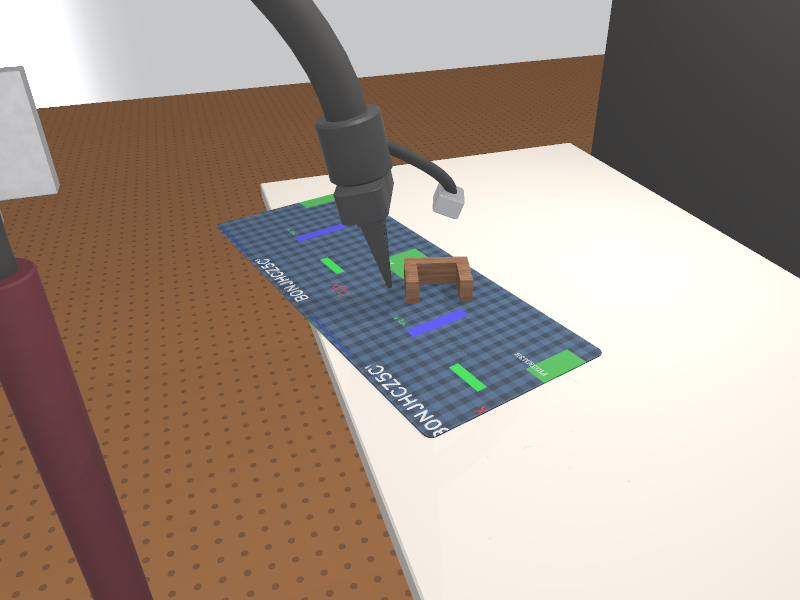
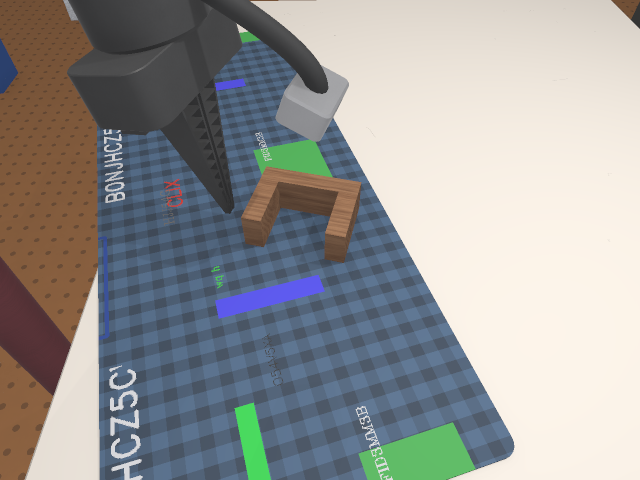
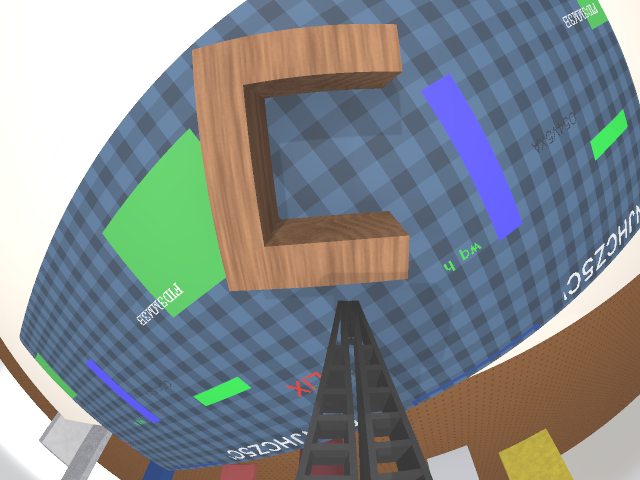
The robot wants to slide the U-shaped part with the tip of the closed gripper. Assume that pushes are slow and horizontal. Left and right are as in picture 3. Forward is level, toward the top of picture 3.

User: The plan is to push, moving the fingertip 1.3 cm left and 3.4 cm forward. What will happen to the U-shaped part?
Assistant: It slides along with almost no turn.
